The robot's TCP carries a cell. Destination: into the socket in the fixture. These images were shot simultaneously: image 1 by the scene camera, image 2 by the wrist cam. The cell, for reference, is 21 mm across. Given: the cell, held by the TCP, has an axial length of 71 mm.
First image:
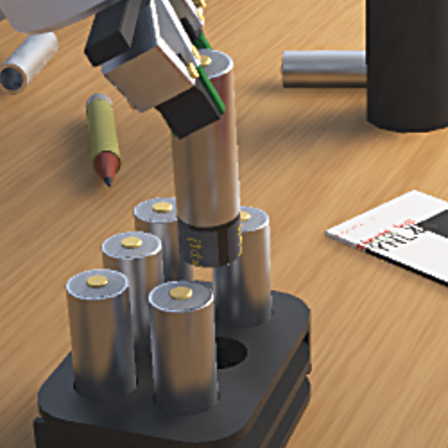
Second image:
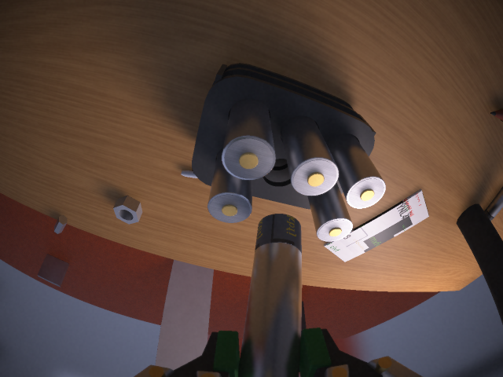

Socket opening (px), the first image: (215,352)
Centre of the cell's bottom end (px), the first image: (210,251)
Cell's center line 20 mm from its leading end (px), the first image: (207,200)
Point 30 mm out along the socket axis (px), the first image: (212,277)
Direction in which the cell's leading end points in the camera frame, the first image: [0.09, 0.84, 0.53]
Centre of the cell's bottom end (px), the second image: (279,227)
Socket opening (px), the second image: (280,173)
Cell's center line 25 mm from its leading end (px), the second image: (277,272)
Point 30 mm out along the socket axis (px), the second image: (285,208)
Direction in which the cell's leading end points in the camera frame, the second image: [0.12, -0.67, 0.73]
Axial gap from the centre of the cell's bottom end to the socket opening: 42.2 mm
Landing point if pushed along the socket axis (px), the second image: (273,173)
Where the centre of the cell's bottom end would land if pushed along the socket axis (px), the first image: (215,359)

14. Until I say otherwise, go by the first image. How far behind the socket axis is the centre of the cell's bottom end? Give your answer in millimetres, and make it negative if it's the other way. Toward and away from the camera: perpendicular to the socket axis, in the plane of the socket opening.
-4.1

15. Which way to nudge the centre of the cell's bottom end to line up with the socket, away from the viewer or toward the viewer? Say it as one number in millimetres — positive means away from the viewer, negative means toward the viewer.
4.1

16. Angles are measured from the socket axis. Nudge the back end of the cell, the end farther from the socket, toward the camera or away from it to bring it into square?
Away from it

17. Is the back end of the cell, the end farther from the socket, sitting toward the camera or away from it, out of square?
Toward the camera
